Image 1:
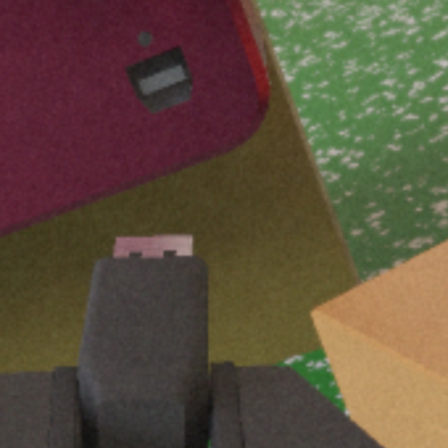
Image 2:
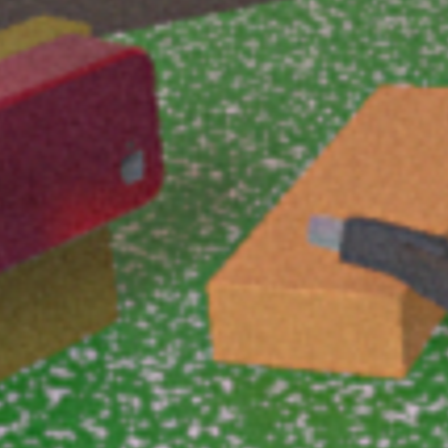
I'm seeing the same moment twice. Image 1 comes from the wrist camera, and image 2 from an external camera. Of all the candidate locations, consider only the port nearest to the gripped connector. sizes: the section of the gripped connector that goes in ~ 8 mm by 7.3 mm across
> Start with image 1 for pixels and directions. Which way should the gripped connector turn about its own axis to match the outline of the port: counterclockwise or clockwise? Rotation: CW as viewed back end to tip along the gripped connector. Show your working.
Across its tip, its midline runs from [117, 268] to [192, 267]
Matched to the port, that would run from [120, 280] to [189, 255]
So it's rolled about 20° clockwise
So: counterclockwise
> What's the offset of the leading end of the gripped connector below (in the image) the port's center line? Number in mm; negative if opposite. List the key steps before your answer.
Tip at [154, 267], port at [162, 81]
Gap along the axis ≈ 65.9 mm
Pushed straight in, it lands at [167, 106]
Its miss has a component of 24.5 px down in the image
Scale that way ≈ 6.84 px/mm
Offset = 24.5 / 6.84 = 3.6 mm
So: +3.6
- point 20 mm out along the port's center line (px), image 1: [158, 119]
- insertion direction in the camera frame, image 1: [0.13, -0.39, 0.91]
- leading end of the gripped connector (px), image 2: [317, 229]
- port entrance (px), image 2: [132, 167]
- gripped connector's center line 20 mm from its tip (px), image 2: [379, 245]
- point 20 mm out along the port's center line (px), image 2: [185, 181]
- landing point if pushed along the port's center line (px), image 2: [132, 180]
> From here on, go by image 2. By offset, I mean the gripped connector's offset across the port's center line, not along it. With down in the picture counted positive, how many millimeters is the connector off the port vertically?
3.5 mm
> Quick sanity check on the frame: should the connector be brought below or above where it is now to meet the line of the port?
Above
